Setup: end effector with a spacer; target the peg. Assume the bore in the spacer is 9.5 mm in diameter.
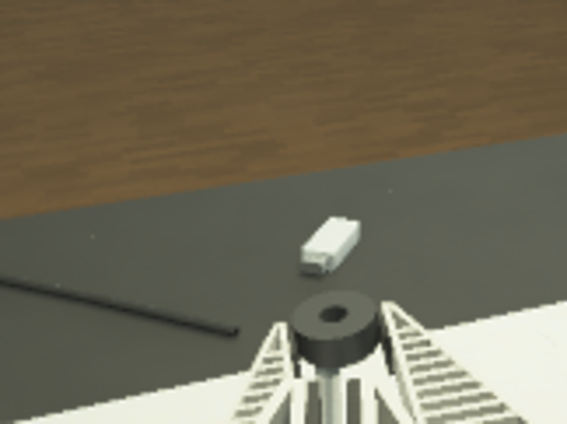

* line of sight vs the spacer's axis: 55°
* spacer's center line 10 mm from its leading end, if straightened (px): (338, 317)

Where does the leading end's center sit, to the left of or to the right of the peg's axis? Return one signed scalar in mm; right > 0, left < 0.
3.7

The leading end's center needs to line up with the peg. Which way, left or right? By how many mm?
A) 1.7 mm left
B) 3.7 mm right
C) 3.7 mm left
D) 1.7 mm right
C
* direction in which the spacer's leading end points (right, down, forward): [0.15, 0.75, 0.65]
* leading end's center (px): (338, 344)
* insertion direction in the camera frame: [0.03, 0.79, 0.62]
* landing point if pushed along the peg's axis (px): (339, 369)
